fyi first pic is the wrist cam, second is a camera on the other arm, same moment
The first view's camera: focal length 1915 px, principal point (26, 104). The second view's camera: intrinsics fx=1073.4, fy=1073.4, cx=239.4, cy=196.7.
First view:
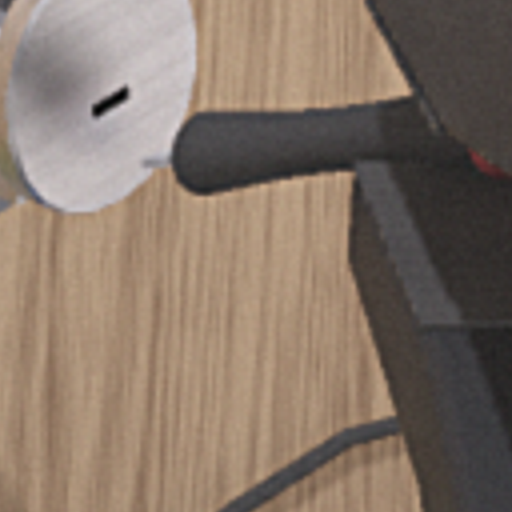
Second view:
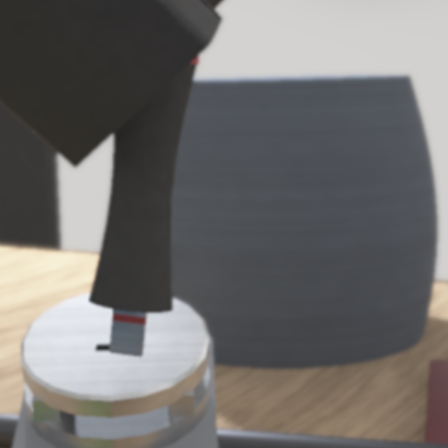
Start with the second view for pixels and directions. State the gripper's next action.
Tilt the held object's rear end 8.8° to the left and 18.6° nearer to the camera, pivoting on its tip. Roll it 10.4° anticlockwise, as seen from its rear end. Shift the held object 1.3 mm to the left and 5.5 mm further from the camera. Then guide it straight in.
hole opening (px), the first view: (111, 102)
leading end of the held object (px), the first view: (155, 158)
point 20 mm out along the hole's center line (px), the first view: (304, 170)
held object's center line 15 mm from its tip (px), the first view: (300, 143)
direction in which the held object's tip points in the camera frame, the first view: [-0.70, 0.10, 0.71]
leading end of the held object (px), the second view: (126, 354)
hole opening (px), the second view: (114, 347)
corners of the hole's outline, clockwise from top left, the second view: (97, 345), (132, 343), (131, 349), (96, 350)
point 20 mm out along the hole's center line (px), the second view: (104, 194)
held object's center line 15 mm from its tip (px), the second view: (138, 222)
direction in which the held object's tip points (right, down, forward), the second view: [-0.10, 0.99, 0.12]
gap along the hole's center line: 2.7 mm
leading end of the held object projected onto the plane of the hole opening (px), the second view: (127, 373)
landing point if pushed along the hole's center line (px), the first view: (132, 149)

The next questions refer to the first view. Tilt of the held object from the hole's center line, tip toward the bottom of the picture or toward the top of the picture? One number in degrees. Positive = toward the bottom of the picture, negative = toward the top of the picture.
19.5

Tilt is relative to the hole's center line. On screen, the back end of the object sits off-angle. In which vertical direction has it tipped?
Up
